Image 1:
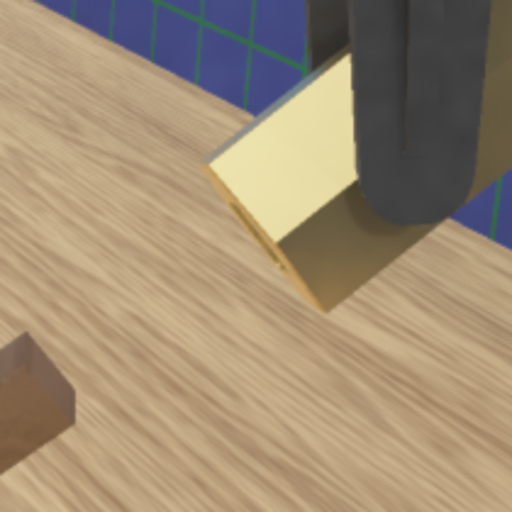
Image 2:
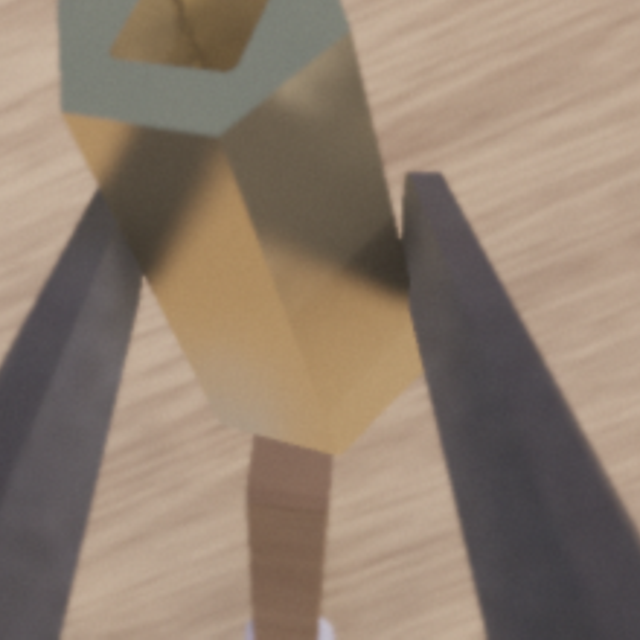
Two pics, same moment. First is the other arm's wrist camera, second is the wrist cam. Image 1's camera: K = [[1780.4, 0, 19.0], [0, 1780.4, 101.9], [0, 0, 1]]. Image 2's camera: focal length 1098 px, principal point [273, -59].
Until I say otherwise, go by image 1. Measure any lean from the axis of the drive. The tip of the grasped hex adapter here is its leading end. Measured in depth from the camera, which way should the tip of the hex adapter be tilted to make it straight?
Away from the camera

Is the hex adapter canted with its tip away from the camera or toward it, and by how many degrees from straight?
Tip toward the camera, 12°

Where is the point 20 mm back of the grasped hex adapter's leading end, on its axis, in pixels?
[402, 124]

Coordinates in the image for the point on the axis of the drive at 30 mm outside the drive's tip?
[264, 227]

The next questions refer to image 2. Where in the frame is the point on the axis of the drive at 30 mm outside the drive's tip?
[293, 332]

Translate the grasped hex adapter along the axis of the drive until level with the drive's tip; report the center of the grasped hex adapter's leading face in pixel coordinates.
[307, 466]

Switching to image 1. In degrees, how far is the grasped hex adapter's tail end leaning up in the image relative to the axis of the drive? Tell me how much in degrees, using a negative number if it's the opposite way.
4

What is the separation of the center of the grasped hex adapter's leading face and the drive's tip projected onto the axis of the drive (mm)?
29.1

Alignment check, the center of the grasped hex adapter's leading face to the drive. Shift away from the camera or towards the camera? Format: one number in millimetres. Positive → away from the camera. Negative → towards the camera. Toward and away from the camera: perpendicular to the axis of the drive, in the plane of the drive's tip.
1.9

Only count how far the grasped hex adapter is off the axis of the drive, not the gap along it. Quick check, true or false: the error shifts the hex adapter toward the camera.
True

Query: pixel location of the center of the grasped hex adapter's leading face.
[258, 237]

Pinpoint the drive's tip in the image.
[49, 377]

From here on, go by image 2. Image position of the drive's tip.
[291, 463]

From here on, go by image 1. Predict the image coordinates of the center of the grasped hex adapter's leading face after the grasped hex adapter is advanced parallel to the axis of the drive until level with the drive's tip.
[48, 383]

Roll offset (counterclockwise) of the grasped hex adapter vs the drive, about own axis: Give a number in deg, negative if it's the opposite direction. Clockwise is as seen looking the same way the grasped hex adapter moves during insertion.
-13

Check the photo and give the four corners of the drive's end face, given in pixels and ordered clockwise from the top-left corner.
[25, 329], [75, 389], [74, 426], [22, 364]

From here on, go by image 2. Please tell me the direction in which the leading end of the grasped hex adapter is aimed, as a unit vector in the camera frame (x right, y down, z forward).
[0.21, 0.75, 0.63]

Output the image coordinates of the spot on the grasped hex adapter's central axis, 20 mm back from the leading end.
[269, 219]

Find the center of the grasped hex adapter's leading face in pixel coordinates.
[313, 340]
